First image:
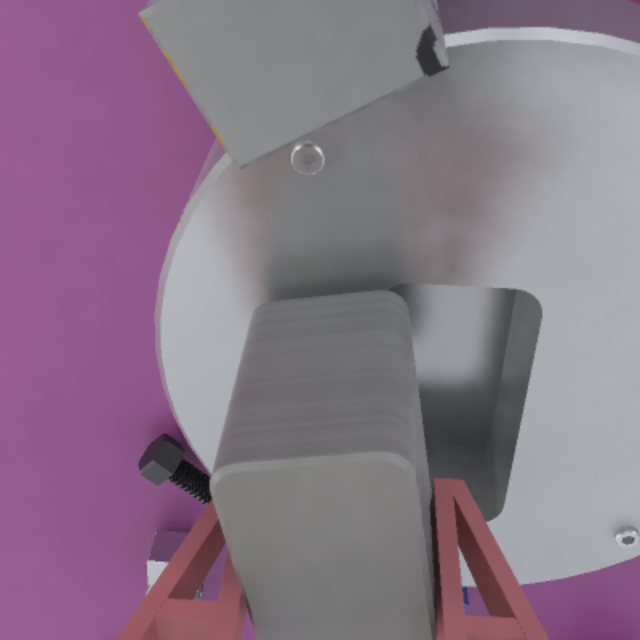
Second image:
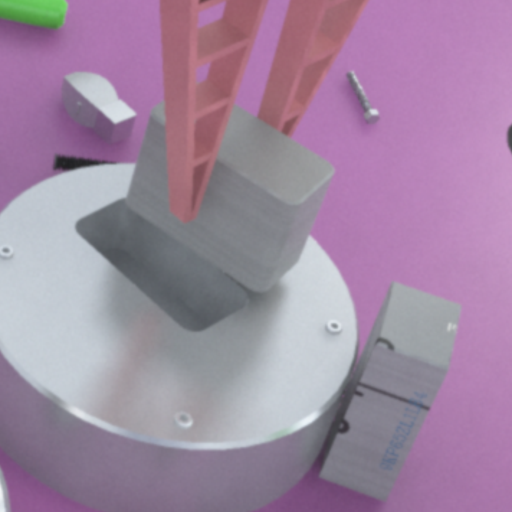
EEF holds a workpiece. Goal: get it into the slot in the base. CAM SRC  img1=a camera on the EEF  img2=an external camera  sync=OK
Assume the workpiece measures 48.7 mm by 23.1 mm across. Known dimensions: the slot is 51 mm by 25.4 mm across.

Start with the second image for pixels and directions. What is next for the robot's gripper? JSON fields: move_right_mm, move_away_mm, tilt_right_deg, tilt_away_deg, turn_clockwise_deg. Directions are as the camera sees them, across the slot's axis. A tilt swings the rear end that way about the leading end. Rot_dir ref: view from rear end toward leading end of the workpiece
{"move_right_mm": -11.1, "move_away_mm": -11.6, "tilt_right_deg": -1, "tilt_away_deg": 1, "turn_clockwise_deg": 10}
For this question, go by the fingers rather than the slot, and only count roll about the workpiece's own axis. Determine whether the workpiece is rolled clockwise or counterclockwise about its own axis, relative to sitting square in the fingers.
Counterclockwise
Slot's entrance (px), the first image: (445, 415)
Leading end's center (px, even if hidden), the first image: (349, 424)
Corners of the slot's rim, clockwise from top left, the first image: (377, 281), (547, 290), (500, 525), (361, 517)
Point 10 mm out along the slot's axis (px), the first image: (448, 457)
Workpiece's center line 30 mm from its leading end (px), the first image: (340, 576)
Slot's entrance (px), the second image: (160, 261)
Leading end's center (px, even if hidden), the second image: (211, 230)
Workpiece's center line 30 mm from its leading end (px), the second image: (237, 153)
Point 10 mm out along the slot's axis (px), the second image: (167, 236)
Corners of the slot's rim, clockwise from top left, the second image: (67, 224), (131, 193), (255, 300), (192, 337)
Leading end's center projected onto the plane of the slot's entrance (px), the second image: (206, 246)
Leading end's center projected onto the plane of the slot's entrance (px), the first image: (350, 397)
